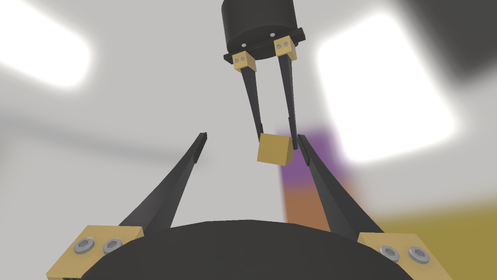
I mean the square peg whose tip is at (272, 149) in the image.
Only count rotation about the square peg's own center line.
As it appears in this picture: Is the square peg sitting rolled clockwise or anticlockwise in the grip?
Clockwise

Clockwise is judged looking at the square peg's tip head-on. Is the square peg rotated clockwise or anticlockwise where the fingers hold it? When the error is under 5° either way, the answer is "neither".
Clockwise
